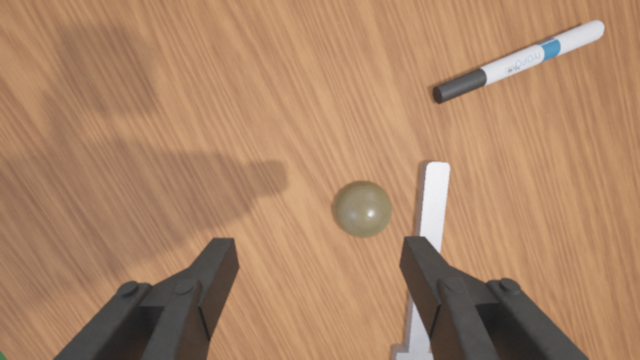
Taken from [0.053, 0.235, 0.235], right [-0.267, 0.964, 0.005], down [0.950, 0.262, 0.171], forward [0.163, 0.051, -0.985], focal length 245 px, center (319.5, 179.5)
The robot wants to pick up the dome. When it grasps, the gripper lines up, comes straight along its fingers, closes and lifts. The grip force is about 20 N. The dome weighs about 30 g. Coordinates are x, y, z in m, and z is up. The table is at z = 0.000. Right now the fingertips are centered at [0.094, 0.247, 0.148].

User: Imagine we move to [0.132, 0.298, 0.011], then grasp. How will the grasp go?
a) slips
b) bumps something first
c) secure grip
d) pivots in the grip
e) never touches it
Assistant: a

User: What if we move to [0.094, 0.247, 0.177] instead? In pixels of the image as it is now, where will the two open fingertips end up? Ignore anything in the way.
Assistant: [202, 303] and [436, 301]

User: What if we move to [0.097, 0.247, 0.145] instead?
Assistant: [238, 256] and [396, 255]

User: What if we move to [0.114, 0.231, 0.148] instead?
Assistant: [185, 290] and [345, 288]

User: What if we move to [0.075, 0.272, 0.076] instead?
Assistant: [316, 185] and [409, 184]

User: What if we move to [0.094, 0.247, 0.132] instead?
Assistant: [249, 236] and [389, 235]

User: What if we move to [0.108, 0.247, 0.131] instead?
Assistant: [243, 263] and [378, 262]

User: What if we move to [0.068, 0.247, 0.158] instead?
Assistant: [245, 193] and [436, 192]
